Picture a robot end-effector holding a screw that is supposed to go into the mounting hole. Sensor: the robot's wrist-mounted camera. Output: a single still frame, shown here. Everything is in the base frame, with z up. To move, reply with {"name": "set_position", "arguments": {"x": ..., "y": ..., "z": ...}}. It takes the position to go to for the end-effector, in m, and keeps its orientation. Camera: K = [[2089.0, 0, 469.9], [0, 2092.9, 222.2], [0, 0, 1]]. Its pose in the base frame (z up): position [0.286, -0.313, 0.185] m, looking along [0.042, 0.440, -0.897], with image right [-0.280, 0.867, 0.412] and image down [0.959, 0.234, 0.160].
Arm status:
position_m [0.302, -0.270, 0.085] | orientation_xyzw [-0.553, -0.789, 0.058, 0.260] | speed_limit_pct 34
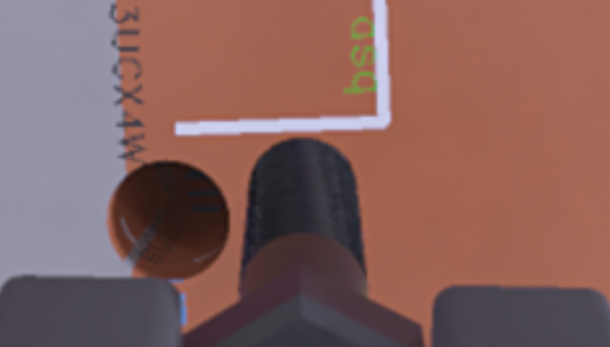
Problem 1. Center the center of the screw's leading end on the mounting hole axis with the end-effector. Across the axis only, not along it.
{"name": "set_position", "arguments": {"x": 0.309, "y": -0.278, "z": 0.081}}
